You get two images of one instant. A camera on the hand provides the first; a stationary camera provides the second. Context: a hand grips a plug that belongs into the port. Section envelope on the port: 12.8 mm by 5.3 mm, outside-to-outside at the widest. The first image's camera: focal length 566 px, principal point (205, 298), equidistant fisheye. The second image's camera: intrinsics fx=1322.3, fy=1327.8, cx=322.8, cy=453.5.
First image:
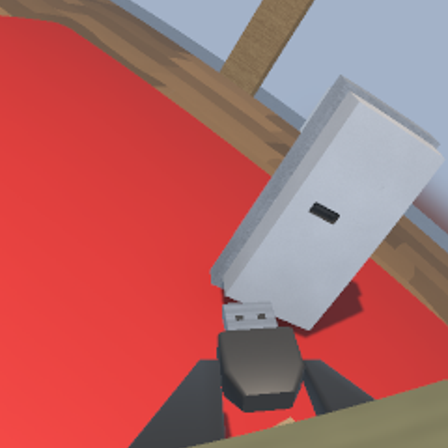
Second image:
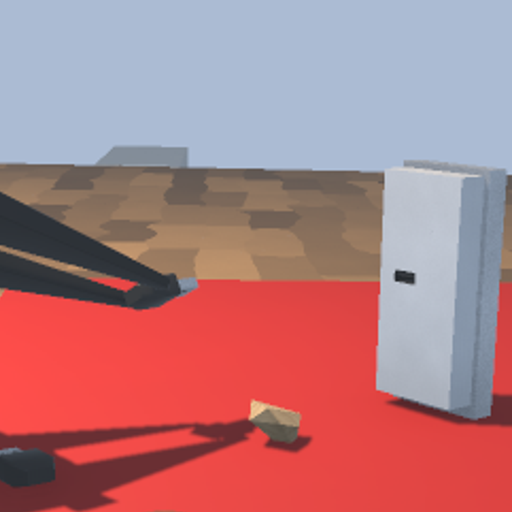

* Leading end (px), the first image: (246, 308)
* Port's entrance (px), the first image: (324, 213)
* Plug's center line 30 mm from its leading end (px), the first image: (268, 401)
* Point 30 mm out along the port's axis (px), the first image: (342, 254)
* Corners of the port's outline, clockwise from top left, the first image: (315, 201), (340, 215), (333, 225), (307, 211)
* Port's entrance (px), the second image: (404, 277)
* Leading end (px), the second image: (189, 286)
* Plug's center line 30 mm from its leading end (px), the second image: (133, 295)
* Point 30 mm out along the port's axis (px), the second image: (355, 283)
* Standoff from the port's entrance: 83.7 mm
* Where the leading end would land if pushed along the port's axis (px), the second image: (334, 268)
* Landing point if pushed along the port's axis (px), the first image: (223, 169)

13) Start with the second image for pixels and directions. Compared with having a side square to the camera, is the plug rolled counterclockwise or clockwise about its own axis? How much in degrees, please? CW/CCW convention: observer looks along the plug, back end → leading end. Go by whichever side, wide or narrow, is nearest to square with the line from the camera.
Counterclockwise, 15°

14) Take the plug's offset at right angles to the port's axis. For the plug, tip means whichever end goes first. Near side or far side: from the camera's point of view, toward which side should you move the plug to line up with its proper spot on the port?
Near side

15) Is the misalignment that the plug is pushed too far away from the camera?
Yes

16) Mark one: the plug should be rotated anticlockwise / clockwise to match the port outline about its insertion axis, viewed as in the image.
clockwise

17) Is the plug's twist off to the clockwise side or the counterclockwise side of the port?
counterclockwise

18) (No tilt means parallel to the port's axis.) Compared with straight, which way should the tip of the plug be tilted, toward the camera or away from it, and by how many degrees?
Toward the camera, 4°

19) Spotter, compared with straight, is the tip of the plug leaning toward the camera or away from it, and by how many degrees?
Away from the camera, 4°
